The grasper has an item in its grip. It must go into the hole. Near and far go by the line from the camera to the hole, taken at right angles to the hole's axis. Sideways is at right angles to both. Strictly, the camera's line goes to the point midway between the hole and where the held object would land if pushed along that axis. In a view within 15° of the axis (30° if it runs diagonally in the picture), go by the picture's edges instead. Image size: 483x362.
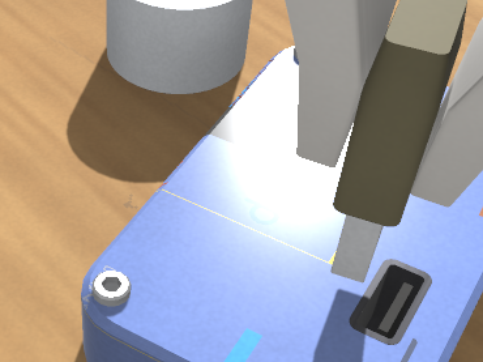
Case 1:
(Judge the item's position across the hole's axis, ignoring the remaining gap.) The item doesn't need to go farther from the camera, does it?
No, it doesn't.
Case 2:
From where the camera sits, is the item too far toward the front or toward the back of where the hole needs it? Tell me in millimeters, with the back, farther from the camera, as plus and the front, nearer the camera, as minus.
+1.7 mm
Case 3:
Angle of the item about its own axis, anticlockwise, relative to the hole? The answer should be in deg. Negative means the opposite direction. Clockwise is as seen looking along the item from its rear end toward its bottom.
+9
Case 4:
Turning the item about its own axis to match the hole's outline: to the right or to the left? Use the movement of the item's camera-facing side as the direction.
left
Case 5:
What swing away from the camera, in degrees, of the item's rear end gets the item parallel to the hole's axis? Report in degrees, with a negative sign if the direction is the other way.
0
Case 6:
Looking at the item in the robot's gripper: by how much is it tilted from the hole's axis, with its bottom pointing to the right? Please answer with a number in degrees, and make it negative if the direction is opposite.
0
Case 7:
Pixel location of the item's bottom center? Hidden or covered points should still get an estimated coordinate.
[357, 248]
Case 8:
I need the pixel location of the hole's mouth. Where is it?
[391, 300]
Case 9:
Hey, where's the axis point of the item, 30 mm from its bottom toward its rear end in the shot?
[413, 63]
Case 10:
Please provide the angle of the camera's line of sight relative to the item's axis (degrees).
44°
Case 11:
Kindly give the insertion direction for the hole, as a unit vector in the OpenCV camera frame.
[0.00, 0.64, 0.77]
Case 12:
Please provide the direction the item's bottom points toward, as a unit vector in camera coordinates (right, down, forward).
[0.00, 0.64, 0.77]
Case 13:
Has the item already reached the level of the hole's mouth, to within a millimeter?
no
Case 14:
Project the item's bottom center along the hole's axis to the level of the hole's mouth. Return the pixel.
[348, 277]
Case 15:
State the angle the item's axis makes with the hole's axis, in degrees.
0°
